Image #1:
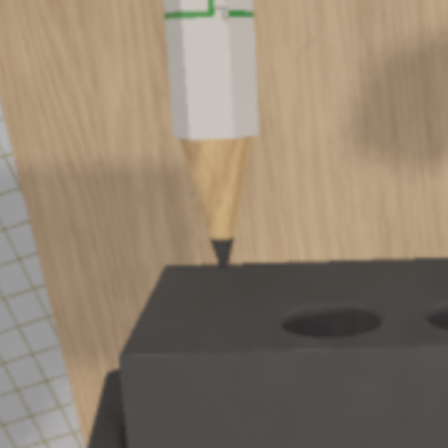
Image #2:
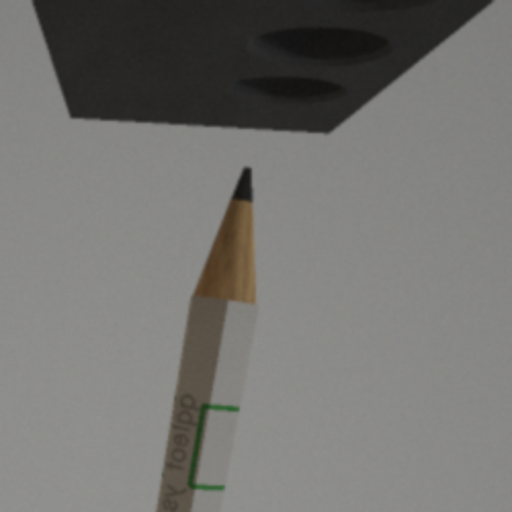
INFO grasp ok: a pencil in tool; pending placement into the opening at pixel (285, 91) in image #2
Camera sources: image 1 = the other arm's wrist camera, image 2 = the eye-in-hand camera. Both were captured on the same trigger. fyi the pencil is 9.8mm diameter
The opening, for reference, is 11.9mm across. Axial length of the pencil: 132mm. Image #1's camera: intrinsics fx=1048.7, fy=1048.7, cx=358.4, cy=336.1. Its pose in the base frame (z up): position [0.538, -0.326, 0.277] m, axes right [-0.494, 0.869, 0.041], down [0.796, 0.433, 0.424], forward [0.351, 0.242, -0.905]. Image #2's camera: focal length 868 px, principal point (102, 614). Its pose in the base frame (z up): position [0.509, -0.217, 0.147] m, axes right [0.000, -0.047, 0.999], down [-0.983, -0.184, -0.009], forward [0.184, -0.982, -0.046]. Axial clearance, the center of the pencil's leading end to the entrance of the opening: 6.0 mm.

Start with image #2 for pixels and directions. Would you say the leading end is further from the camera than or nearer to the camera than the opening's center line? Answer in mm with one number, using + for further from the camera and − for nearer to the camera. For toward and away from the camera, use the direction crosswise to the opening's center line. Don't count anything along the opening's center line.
12.3

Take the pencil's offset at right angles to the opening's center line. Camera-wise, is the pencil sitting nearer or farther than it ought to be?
farther
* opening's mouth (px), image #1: (331, 318)
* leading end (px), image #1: (223, 269)
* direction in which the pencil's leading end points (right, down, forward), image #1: [0.02, 0.96, 0.28]
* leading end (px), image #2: (247, 167)
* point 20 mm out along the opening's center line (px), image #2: (263, 287)
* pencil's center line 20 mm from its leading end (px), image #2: (218, 334)
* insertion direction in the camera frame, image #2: [0.06, -0.94, -0.35]
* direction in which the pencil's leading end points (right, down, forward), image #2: [0.14, -0.93, -0.34]
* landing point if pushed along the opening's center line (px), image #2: (253, 112)
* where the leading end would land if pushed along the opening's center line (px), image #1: (227, 316)

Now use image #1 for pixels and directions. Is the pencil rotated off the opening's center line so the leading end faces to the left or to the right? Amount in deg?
0°
